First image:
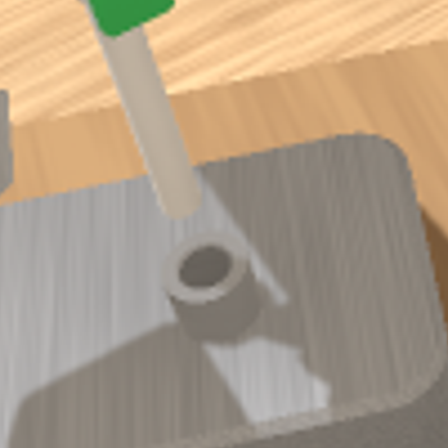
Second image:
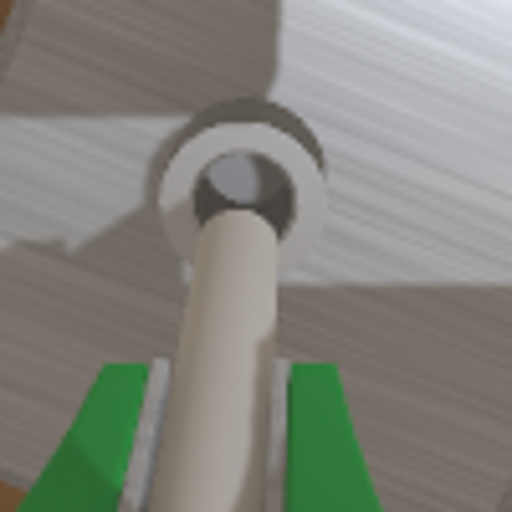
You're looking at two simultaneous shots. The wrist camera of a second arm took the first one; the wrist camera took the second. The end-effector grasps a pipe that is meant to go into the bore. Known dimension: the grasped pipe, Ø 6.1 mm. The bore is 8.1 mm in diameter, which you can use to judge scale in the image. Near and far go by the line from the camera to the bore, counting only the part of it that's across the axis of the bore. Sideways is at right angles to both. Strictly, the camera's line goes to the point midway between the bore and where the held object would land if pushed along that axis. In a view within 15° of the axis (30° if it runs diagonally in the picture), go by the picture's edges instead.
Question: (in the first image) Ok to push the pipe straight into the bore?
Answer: Yes. It's lined up and straight, so guide it straight in.
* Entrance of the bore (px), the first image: [204, 265]
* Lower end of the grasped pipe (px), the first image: [181, 202]
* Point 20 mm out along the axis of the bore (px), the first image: [174, 181]
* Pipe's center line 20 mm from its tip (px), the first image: [147, 108]
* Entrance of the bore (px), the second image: [243, 203]
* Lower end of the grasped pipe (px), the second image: [237, 248]
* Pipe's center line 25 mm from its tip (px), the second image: [227, 340]
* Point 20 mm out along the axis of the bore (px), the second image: [235, 264]
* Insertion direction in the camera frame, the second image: [0.00, -0.22, 0.98]
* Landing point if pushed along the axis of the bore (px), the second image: [243, 203]
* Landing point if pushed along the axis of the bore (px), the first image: [204, 265]
